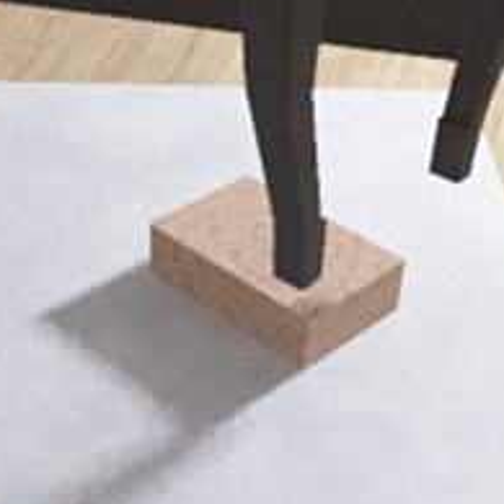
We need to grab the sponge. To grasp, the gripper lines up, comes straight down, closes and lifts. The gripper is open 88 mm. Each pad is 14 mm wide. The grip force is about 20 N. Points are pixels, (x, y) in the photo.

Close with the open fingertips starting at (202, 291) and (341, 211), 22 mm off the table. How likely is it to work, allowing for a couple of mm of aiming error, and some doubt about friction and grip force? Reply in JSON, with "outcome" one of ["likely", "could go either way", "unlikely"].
{"outcome": "likely"}
